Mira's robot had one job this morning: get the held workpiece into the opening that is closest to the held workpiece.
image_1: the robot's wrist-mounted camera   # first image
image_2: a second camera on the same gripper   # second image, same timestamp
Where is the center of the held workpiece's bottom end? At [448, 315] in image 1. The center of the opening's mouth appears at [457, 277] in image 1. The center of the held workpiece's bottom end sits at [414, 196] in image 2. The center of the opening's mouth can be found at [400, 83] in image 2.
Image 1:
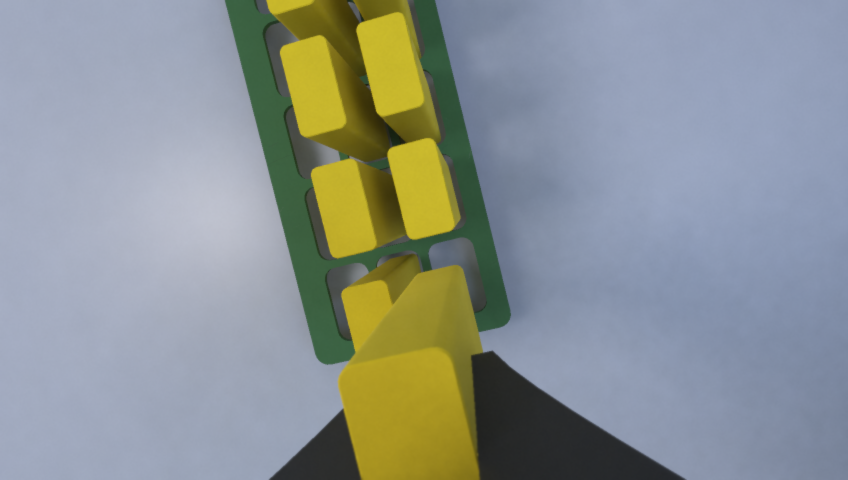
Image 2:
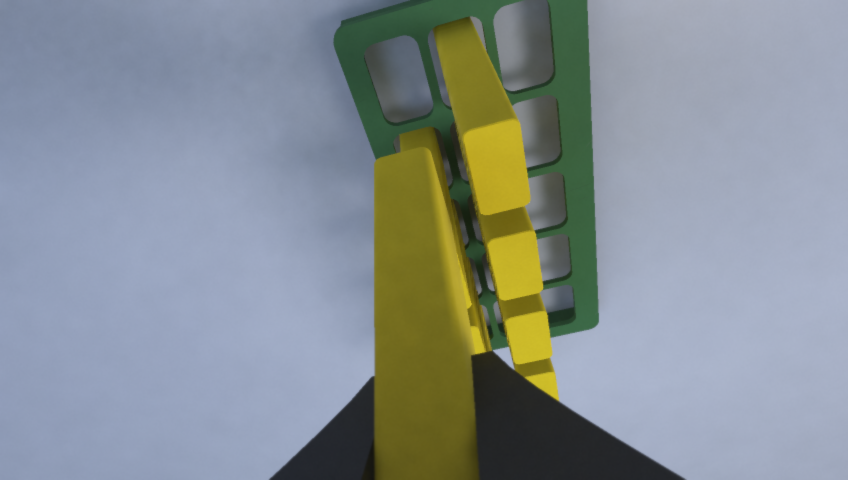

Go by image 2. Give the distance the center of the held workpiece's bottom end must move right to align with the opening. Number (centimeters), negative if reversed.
-0.08
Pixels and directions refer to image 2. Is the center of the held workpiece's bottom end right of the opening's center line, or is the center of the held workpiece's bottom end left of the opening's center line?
right
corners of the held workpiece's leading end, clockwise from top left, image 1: [412, 274], [461, 263], [484, 356], [435, 367]
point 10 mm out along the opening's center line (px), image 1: [456, 281]
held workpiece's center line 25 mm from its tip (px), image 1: [444, 337]
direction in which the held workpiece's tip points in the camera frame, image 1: [0.10, -0.06, 0.99]
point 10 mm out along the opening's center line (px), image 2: [401, 94]
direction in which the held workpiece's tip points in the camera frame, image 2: [-0.07, -0.64, 0.76]
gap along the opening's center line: 7.58 cm
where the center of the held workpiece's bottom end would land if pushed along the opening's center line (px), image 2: [402, 81]
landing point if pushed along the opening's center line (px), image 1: [455, 279]
